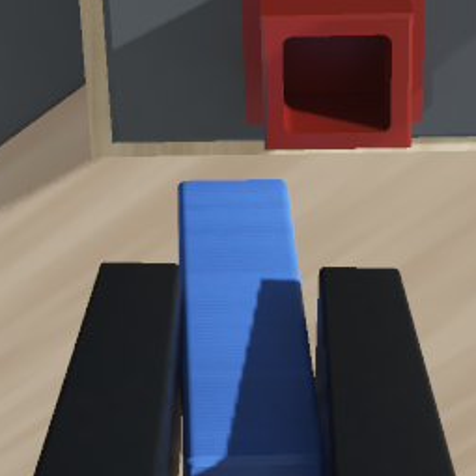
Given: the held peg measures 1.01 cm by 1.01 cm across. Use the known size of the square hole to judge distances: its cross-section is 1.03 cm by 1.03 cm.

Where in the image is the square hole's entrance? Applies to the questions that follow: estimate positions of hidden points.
(337, 85)
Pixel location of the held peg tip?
(231, 222)
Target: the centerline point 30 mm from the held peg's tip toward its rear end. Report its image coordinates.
(250, 456)
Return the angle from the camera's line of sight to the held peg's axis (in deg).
35.7 degrees
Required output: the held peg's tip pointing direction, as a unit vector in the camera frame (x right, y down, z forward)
[-0.04, -0.46, 0.89]
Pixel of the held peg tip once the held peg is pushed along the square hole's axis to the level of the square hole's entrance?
(233, 176)
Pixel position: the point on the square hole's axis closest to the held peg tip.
(341, 126)
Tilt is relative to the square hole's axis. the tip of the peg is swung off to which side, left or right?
left
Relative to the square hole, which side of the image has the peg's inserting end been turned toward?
Left
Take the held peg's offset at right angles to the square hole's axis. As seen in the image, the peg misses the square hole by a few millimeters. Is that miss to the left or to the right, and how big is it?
To the left, 10.2 mm
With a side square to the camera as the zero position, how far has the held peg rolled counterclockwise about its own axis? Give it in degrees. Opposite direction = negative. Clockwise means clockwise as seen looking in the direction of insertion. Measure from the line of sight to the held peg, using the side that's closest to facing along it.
-4.4
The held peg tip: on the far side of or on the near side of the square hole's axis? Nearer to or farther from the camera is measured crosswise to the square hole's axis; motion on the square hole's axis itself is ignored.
Far side
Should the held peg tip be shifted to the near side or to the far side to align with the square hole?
Near side
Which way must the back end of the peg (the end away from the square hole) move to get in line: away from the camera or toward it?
Toward it
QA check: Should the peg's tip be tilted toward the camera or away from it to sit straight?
The tip should be tilted 4.5° away from the camera.
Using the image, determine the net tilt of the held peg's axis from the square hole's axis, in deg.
5.9 degrees
